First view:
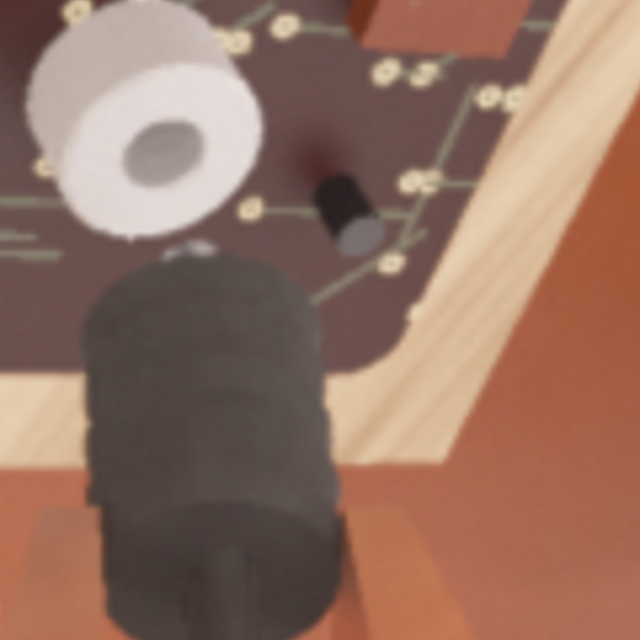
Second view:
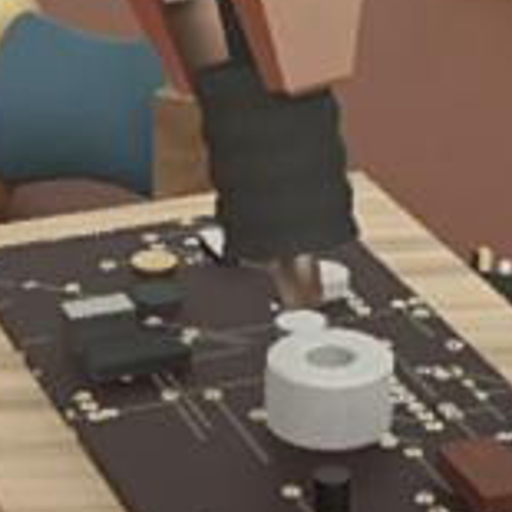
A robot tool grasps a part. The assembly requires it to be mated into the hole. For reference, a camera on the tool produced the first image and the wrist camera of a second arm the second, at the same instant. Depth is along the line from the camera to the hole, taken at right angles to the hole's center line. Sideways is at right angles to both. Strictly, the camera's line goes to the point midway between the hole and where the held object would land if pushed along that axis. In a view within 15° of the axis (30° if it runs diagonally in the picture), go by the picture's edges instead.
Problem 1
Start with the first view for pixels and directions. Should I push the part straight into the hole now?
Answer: No. Tilt the part's tail end 15° right and 7° farther from the camera, pivoting on its leading end. Move the part 1.6 mm right and 3.3 mm closer to the camera. Then guide it straight in.
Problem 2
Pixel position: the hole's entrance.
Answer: (163, 157)
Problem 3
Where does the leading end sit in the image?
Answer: (195, 272)
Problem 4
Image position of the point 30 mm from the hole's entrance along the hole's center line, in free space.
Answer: (352, 505)
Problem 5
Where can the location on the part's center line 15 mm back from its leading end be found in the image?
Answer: (208, 452)
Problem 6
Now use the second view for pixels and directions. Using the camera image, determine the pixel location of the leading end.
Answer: (301, 305)
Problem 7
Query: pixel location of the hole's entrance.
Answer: (330, 354)
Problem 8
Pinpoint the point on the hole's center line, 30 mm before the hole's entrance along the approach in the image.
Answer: (335, 74)
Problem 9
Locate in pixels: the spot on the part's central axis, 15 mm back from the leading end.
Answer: (276, 157)
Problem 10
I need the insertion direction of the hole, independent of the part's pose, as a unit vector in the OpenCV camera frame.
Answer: [0.00, 0.92, 0.38]
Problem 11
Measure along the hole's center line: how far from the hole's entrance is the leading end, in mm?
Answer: 6.5 mm
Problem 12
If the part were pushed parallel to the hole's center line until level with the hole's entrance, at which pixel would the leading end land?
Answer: (300, 364)
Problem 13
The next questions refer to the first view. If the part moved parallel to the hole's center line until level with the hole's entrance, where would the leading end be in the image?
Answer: (159, 205)
